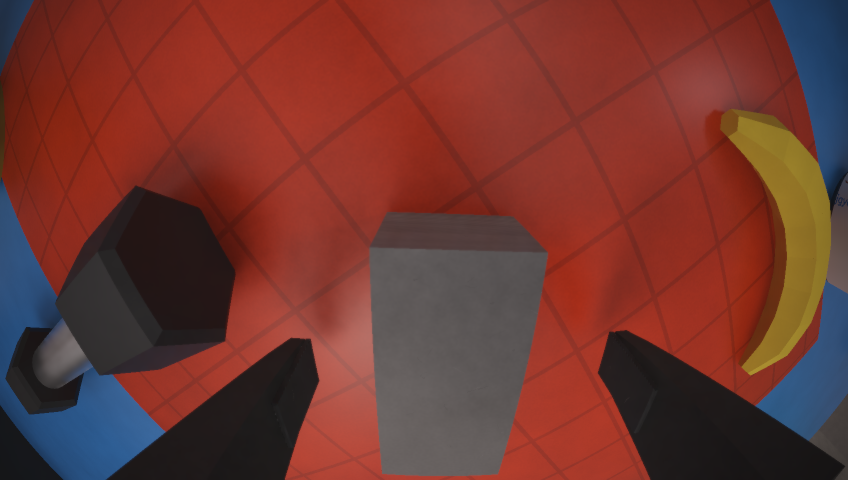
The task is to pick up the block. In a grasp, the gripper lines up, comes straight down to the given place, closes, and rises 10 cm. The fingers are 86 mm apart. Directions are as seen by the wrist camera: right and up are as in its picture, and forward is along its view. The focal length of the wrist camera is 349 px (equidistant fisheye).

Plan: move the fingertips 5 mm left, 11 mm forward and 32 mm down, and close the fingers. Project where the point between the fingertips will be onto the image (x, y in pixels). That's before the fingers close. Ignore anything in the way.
(442, 437)

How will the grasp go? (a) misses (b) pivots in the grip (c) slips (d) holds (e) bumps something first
d

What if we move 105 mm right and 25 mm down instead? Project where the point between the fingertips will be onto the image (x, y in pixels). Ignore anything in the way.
(718, 392)

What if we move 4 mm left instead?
(451, 363)

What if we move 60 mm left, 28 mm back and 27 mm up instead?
(200, 273)
